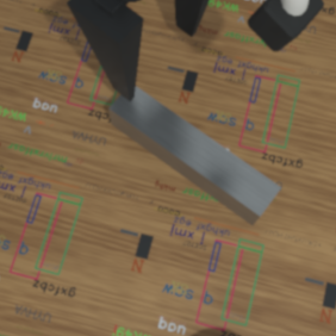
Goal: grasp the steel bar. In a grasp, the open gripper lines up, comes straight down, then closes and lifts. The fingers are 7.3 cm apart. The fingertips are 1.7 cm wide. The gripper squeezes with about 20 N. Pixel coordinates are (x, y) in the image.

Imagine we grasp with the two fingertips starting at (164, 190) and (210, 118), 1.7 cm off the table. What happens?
It's held firmly, and lifts cleanly.
